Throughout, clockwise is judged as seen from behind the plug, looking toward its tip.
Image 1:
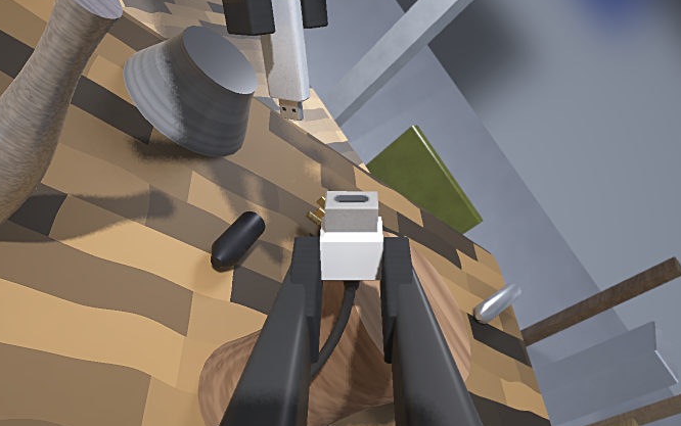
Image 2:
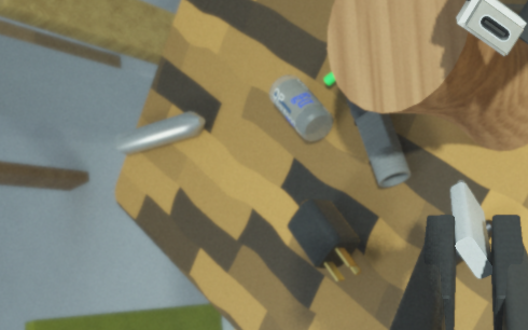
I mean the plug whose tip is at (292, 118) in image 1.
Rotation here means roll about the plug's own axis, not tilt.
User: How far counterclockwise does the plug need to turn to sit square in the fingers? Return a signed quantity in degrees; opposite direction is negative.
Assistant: -29.1
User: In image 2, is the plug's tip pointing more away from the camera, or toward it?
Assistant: away
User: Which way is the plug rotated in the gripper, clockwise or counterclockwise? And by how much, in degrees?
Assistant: 29.1° counterclockwise
